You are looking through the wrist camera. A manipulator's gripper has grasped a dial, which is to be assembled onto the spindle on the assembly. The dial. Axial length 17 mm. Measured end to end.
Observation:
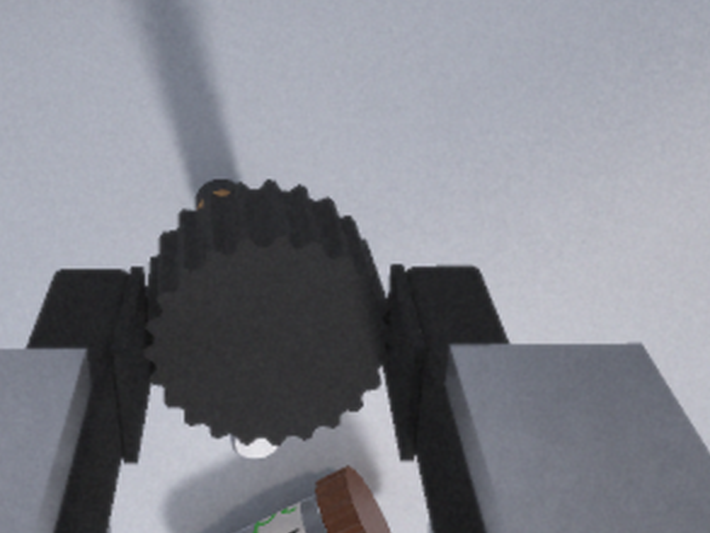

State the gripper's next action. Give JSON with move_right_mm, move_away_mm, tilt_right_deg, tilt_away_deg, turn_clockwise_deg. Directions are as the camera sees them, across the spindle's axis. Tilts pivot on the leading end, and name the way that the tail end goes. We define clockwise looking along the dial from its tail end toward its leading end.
{"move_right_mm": -4.8, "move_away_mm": 31.6, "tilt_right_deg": 2, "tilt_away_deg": 2, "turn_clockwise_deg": 0}
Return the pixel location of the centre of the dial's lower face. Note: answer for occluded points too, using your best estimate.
[261, 285]
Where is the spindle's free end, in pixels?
[256, 442]
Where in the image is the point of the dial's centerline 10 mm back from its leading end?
[266, 321]
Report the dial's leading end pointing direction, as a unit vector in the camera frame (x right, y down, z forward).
[-0.08, -0.57, 0.82]
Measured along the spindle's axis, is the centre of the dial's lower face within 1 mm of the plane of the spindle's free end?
Yes
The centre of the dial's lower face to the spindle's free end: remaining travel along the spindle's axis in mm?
1.0 mm
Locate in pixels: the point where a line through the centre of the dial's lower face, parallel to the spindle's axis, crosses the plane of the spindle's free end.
[260, 281]
